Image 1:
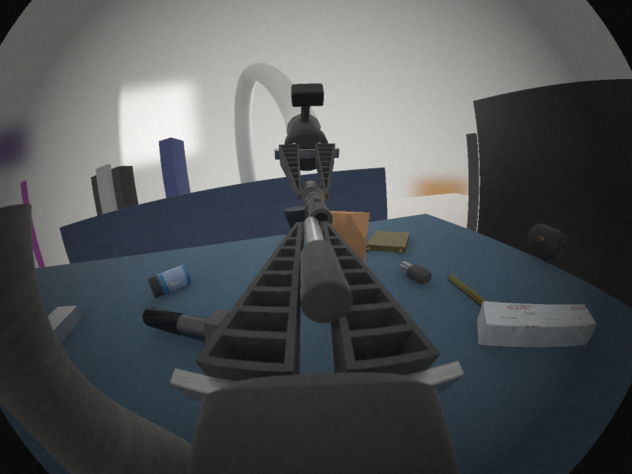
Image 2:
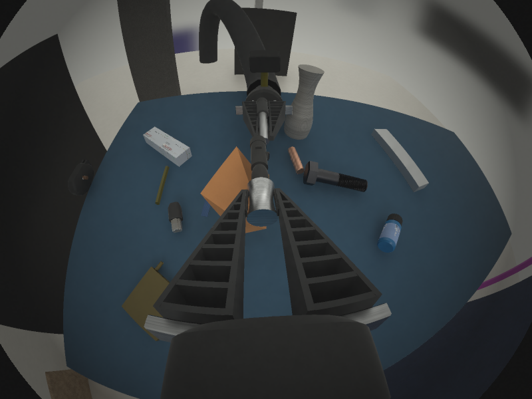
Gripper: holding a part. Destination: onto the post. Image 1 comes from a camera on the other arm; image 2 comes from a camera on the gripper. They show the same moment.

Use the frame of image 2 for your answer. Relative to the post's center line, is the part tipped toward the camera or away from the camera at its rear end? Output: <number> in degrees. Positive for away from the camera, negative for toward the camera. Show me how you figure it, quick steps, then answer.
Leading end at (258, 141)
50 mm back along its center line: (259, 175)
If it were straight, that would be at (258, 179)
The difference has a component of 3.9 px toward the camera
At about 0.77 px/mm, that's 3.9 / 0.77 = 5.1 mm
Its rear end leans asin(5.1 / 50) = 6° that way, so its leading end points away from the camera
Final answer: -6
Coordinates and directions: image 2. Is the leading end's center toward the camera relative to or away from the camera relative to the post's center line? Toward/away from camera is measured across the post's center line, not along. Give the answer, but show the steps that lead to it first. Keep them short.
Image 2: leading end at (258, 141), post at (264, 141)
Image 1: leading end at (321, 220), post at (311, 224)
Let g be the gap along the axis, d the offset away from image 2's camera, and s the offset to the right in image 2
s ≈ -6.5 mm
In image 2 it looks -0.2 mm out along the axis: 0.64 g + 0.77 d + 0.02 s = -0.2
In image 1 it looks 1.3 mm out along the axis: 0.27 g - 0.95 d + 0.18 s = 1.3
Solving: g = 2.2 mm, d = -2.0 mm
Final answer: toward
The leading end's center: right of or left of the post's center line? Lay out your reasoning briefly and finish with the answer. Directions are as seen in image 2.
Leading end at (258, 141), post at (264, 141)
Gap along the axis ≈ 2.3 mm
Pushed straight on, it lands at (258, 140)
Its miss has a component of 6.4 px left
Scale that way ≈ 0.98 px/mm
Offset = 6.4 / 0.98 = 6.5 mm
Final answer: left
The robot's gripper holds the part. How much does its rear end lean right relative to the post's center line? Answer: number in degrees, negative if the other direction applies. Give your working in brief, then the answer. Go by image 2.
Leading end at (258, 141)
50 mm back along its center line: (259, 175)
If it were straight, that would be at (258, 179)
The difference has a component of 1.3 px right
At about 1.21 px/mm, that's 1.3 / 1.21 = 1.1 mm
Its rear end leans asin(1.1 / 50) = 1° that way, so its leading end points left
Final answer: 1
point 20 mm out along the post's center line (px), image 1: (310, 217)
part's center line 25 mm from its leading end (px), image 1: (317, 209)
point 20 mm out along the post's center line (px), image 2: (265, 154)
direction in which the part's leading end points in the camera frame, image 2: [-0.04, -0.75, 0.66]
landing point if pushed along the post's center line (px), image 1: (321, 220)
